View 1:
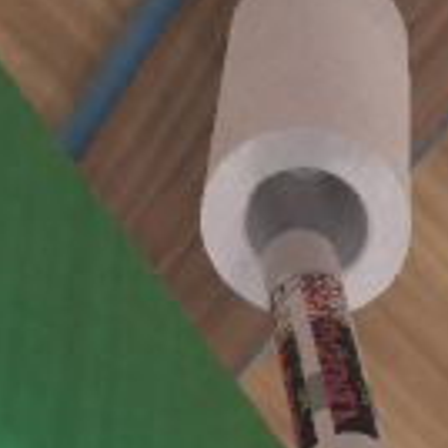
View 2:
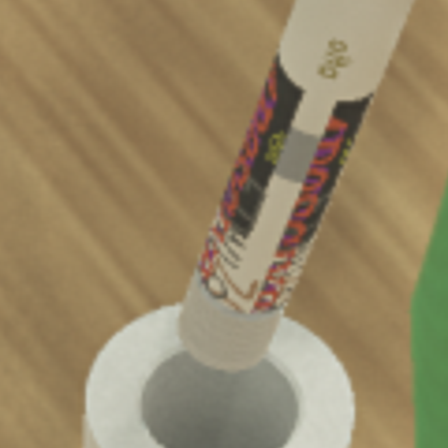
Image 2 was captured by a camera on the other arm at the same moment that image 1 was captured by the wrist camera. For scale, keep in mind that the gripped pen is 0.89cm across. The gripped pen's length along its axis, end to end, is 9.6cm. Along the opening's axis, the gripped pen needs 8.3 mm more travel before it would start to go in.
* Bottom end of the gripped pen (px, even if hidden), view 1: (297,259)
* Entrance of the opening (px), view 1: (306,228)
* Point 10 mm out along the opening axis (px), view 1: (302,274)
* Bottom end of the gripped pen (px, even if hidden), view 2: (220,339)
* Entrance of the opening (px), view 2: (220,402)
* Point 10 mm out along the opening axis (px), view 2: (227,335)
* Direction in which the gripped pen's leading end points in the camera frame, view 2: [-0.19, 0.56, 0.81]
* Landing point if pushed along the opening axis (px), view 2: (214,394)
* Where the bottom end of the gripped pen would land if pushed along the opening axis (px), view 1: (300,221)
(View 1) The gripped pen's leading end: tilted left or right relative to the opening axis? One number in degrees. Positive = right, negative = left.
-9.8
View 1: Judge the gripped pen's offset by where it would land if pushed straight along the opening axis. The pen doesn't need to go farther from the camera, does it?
Yes, it does.
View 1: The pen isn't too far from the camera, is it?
No, it isn't.
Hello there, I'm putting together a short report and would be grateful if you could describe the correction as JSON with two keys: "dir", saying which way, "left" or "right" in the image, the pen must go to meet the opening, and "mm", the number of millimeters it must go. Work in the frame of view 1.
{"dir": "right", "mm": 0.7}
